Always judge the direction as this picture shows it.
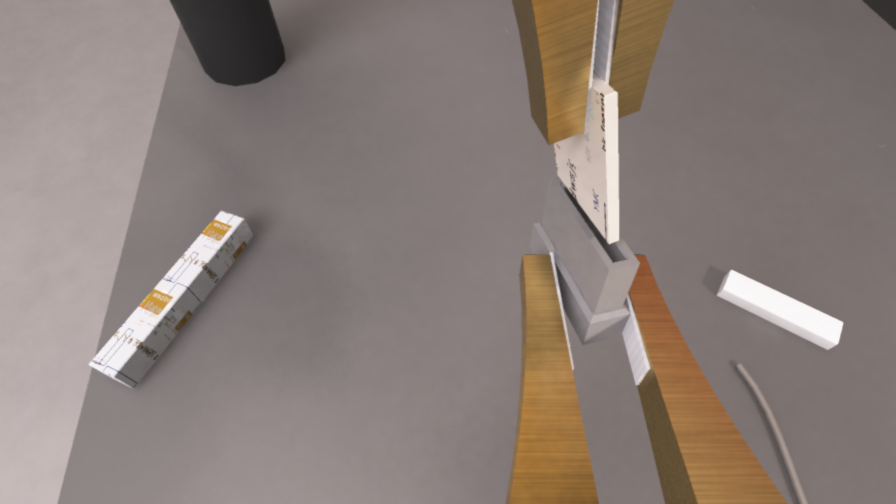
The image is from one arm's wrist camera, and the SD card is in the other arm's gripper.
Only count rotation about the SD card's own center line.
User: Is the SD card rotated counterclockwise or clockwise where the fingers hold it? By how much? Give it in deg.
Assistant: 0°
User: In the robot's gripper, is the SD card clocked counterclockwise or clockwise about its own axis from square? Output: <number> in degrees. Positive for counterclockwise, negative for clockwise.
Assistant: 0
